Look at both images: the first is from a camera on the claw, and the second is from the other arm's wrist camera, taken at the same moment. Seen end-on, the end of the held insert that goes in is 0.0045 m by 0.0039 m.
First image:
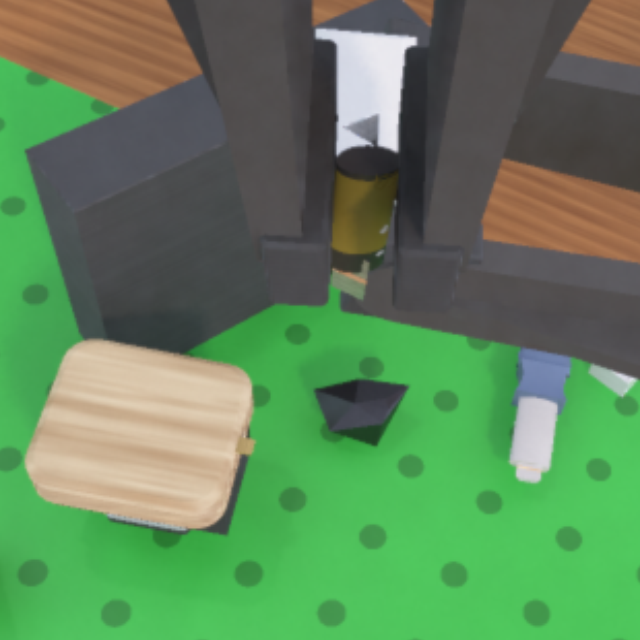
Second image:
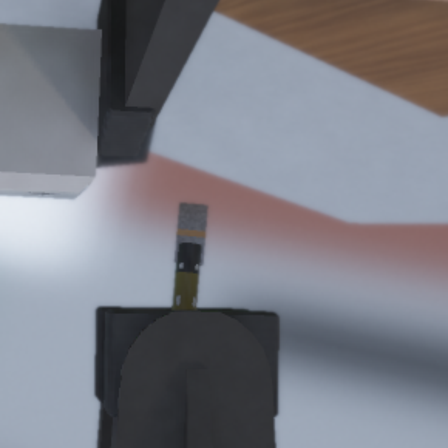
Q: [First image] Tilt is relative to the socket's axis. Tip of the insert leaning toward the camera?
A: Yes
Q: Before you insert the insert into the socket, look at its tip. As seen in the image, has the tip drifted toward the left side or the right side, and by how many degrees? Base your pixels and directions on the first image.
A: The left side, 2 degrees
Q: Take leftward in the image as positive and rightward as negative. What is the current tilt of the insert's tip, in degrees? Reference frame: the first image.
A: 2°
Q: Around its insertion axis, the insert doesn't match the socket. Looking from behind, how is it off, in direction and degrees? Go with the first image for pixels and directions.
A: Counter-clockwise by 7°
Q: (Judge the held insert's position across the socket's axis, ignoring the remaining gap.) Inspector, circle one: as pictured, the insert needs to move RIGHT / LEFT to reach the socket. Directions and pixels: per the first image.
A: Right
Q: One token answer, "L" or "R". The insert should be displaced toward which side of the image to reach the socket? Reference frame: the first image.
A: R
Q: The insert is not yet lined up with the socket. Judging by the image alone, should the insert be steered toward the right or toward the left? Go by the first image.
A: Toward the right
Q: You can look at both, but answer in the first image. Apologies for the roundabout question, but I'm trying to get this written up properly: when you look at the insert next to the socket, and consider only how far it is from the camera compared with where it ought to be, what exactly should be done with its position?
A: Move it farther from the camera
